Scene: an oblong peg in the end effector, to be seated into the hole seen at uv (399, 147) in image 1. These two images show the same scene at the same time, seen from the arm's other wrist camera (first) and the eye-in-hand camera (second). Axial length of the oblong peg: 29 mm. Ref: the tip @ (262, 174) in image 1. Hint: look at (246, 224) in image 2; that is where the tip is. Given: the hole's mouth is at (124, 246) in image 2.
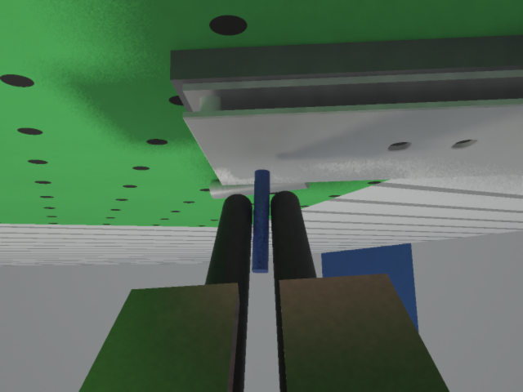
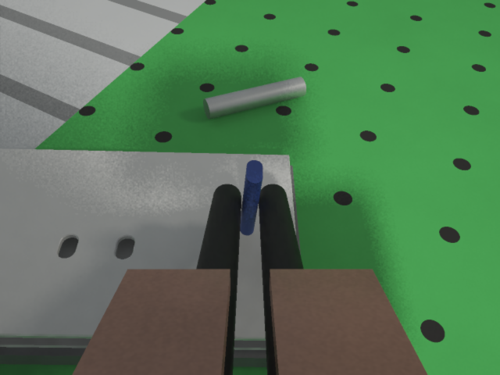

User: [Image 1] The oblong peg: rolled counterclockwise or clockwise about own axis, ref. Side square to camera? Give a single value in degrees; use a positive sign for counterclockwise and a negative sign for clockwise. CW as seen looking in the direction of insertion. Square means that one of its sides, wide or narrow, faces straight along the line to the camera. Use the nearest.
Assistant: 2
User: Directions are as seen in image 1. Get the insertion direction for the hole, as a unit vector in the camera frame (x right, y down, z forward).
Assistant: [-0.03, -0.98, 0.18]
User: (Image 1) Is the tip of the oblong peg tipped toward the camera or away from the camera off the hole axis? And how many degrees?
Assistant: Away, 7°
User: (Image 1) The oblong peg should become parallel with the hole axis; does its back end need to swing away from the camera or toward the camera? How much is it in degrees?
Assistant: Away, 7°
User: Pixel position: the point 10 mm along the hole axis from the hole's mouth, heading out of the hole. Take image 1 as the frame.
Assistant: (402, 181)
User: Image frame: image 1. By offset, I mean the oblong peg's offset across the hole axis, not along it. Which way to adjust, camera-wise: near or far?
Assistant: Near.
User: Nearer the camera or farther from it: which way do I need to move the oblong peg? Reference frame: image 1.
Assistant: Nearer the camera.
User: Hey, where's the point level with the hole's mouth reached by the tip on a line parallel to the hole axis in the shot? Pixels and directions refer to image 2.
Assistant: (246, 234)
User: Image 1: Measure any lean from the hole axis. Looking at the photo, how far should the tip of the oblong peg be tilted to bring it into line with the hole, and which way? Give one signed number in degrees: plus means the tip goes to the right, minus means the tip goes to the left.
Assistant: -2°
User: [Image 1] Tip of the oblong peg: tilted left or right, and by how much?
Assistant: Right by 2°
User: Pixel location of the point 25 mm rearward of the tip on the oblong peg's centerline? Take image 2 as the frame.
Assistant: (253, 179)
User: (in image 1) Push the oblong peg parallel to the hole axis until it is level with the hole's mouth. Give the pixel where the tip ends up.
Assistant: (261, 157)
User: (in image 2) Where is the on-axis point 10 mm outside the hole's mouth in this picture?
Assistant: (118, 228)
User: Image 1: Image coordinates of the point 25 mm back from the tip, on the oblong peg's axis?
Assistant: (260, 257)
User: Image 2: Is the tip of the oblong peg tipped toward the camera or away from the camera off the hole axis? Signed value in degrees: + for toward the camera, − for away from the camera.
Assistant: -7
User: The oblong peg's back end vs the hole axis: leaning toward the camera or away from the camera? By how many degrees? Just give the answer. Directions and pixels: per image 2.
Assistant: Toward, 7°
